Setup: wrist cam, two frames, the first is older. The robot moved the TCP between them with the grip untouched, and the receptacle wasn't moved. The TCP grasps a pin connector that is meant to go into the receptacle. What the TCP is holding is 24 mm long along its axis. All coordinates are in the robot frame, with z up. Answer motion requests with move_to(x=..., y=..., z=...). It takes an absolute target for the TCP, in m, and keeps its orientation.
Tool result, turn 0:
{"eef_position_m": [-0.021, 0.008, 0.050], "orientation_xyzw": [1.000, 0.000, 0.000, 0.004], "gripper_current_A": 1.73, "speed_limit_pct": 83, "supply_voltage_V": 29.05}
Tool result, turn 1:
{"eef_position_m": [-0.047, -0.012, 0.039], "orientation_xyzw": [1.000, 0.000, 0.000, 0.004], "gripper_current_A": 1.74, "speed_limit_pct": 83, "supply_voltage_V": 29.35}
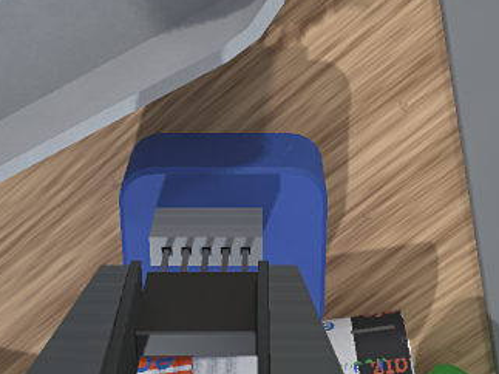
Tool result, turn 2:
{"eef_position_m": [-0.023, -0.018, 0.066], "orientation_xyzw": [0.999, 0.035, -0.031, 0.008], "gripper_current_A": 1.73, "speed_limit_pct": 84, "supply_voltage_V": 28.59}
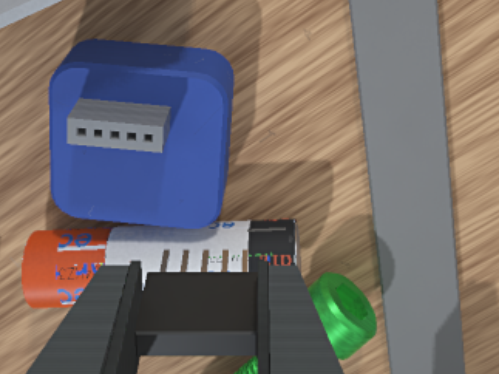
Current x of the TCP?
-0.023
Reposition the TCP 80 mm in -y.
move_to(x=-0.023, y=-0.098, z=0.066)
